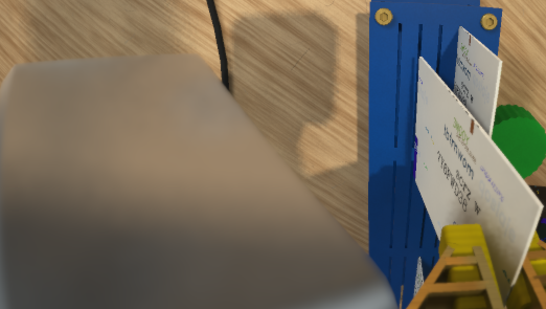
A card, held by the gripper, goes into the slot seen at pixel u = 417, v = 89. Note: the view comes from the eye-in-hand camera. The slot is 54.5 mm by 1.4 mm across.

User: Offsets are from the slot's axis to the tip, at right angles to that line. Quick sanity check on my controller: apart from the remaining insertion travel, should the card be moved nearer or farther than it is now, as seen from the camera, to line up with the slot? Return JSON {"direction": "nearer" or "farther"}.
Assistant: {"direction": "nearer"}

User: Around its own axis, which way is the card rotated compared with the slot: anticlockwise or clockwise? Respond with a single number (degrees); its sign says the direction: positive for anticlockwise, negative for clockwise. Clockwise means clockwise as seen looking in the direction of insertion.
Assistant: 1.2

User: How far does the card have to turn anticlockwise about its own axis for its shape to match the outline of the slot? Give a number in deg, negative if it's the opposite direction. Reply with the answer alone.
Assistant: -1.2

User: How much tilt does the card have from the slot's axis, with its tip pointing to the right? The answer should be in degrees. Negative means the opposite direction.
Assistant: -8.1

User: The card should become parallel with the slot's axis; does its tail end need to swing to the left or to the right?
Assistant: left

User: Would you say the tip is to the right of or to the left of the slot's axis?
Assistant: left

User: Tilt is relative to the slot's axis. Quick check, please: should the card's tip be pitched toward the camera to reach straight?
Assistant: No

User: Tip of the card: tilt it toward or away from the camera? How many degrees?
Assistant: Away, 5.5°
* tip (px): [417, 120]
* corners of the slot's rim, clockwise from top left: [418, 26], [422, 26], [415, 146], [412, 146]
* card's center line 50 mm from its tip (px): [459, 198]
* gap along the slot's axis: 7.6 mm
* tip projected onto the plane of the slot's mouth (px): [415, 112]
